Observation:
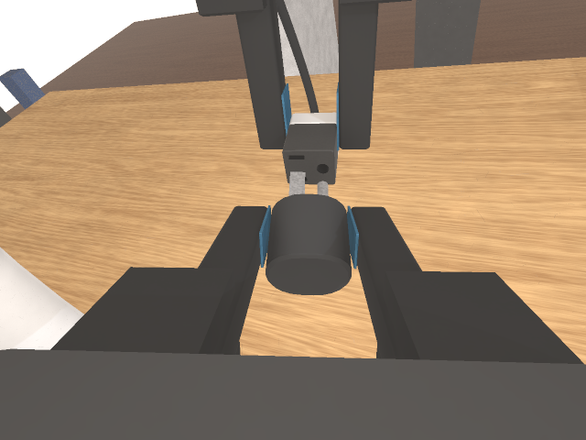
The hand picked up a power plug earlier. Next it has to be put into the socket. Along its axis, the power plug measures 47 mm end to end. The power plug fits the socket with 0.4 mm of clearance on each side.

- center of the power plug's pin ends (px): (309, 183)
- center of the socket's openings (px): (309, 168)
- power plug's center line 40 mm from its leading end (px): (308, 260)
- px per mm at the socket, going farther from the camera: 1.7
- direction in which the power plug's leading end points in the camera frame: [0.04, -0.77, 0.64]
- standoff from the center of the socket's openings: 5 mm
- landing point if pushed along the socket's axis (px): (310, 175)
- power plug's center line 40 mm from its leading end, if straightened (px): (296, 260)
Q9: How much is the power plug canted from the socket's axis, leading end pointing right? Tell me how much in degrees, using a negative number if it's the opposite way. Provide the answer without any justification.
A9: -6
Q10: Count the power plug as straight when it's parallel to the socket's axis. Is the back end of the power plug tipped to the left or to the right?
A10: right
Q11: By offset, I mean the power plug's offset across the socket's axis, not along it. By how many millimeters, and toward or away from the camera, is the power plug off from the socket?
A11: 4 mm away from the camera.
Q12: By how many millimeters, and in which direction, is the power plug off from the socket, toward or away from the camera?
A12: 4 mm away from the camera
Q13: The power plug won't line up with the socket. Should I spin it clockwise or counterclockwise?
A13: Spin it 8° counterclockwise.
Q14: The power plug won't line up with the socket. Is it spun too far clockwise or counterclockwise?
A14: It's spun 8° too far clockwise.
